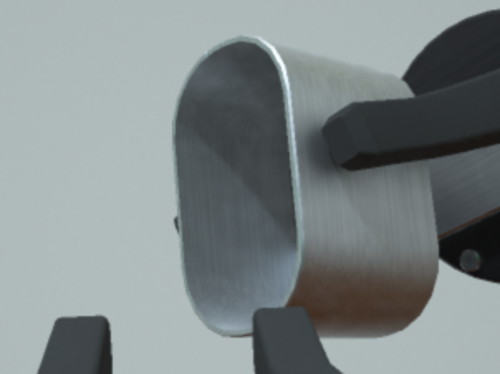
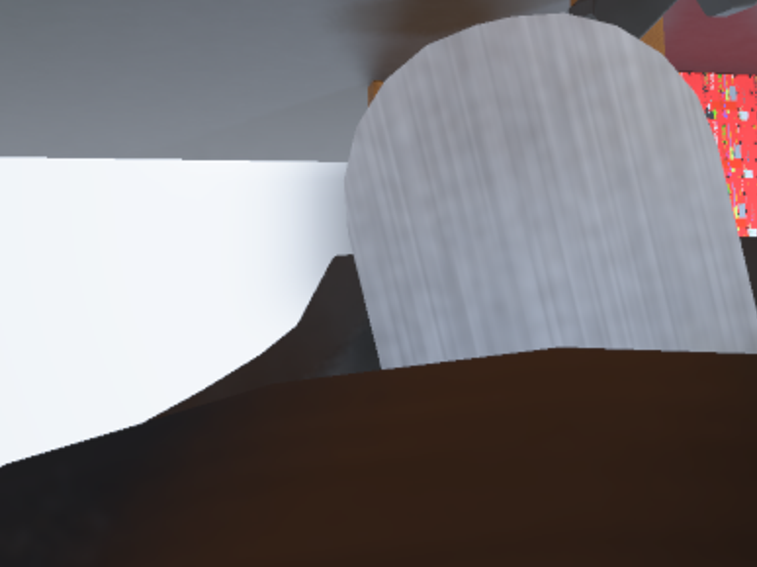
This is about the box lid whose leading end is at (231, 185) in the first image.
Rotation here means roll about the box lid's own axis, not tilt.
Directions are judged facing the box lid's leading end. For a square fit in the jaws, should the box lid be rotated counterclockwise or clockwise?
Counterclockwise

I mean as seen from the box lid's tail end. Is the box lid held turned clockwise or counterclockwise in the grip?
Counterclockwise

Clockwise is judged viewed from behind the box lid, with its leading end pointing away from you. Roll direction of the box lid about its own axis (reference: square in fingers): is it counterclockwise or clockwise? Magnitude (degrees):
Counterclockwise, 11.0°
